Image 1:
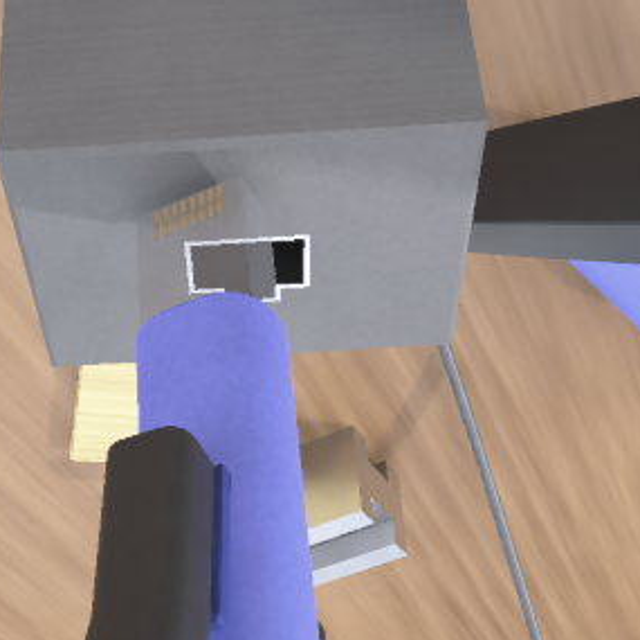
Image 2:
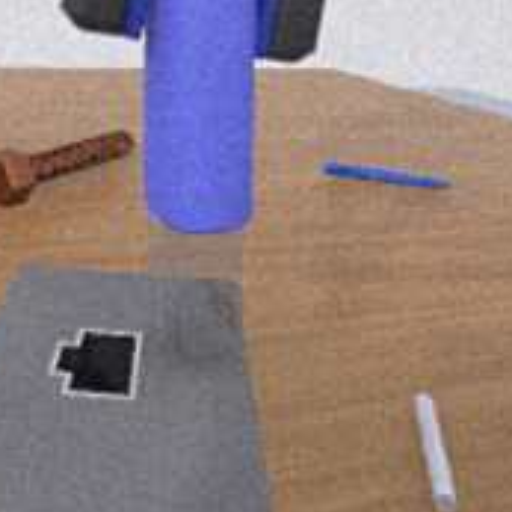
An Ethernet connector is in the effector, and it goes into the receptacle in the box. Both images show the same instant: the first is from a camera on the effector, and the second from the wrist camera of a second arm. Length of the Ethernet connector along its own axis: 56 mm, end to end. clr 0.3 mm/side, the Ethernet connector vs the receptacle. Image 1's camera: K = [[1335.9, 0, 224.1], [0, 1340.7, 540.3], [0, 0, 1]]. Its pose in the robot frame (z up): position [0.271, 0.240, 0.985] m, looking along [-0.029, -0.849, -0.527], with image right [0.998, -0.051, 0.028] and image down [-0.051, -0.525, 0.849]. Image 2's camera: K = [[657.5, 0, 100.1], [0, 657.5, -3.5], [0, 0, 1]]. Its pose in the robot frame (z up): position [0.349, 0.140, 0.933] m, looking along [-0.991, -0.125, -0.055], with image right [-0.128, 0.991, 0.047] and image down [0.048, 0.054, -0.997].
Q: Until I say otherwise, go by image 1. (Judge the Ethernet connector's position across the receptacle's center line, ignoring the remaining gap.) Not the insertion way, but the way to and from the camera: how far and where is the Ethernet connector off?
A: 11.1 mm too close to the camera
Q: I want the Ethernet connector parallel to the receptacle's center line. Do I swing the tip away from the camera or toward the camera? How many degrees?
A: away, 0.2 degrees
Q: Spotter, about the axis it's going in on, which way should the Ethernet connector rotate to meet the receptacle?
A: Clockwise
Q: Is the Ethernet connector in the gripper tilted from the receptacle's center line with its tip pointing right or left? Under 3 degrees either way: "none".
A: none
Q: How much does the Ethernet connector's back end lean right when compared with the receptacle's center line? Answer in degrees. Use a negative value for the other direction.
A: +1.5
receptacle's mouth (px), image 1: (248, 264)
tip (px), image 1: (202, 215)
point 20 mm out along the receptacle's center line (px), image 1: (257, 418)
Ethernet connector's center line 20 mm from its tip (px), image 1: (214, 378)
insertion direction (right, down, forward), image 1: [-0.03, -0.87, 0.49]
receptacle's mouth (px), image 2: (104, 361)
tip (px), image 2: (195, 325)
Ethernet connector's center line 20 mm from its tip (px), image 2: (197, 171)
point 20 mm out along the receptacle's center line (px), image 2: (105, 201)
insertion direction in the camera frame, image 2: [0.00, 1.00, 0.05]
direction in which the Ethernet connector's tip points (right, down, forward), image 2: [0.00, 1.00, 0.08]
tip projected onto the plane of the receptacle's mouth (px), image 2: (195, 348)
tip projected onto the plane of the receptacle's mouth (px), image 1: (201, 193)
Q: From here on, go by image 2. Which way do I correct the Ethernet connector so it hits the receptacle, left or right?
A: left
